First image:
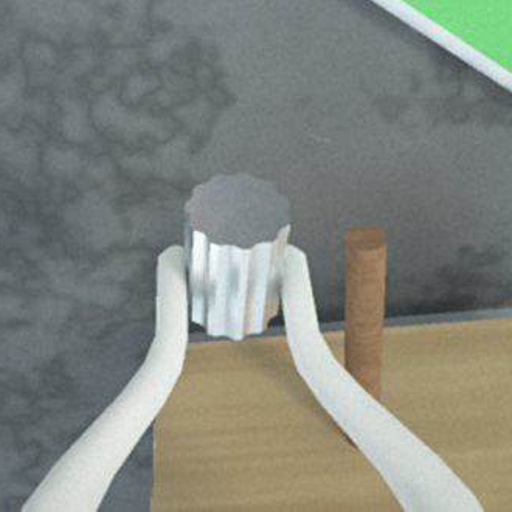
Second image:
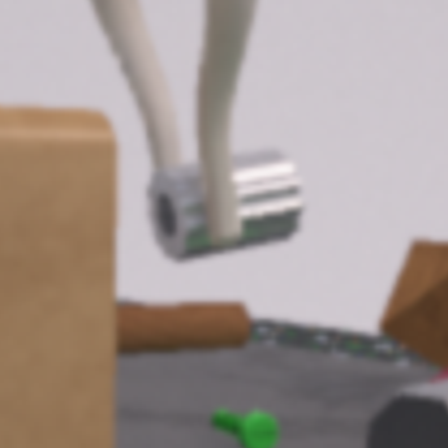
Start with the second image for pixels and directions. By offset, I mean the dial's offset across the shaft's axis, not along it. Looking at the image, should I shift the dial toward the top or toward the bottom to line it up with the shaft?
Shift it toward the bottom of the image.
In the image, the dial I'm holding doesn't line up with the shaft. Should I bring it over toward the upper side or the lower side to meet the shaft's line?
lower
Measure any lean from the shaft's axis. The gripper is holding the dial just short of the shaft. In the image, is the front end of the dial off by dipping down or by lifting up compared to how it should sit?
down
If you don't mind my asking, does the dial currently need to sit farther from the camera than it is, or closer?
closer
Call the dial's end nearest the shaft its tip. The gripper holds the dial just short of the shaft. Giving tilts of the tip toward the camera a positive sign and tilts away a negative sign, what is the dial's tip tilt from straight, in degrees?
-7°
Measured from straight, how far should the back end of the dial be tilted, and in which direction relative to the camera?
7°, away from the camera
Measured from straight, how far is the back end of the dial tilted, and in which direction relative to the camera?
7°, toward the camera
